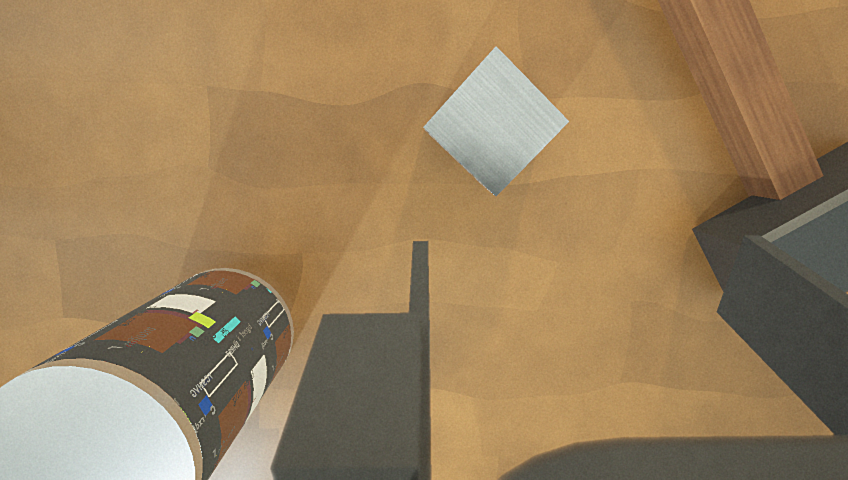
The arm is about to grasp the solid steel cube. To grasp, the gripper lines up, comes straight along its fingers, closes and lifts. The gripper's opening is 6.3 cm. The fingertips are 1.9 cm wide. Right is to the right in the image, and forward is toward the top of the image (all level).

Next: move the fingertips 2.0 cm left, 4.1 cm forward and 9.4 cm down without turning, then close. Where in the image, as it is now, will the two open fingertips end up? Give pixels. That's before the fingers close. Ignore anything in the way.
(380, 110) and (536, 106)

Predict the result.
The fingers miss it, and close on air.

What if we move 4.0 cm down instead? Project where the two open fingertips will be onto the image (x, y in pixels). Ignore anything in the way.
(428, 237) and (637, 234)
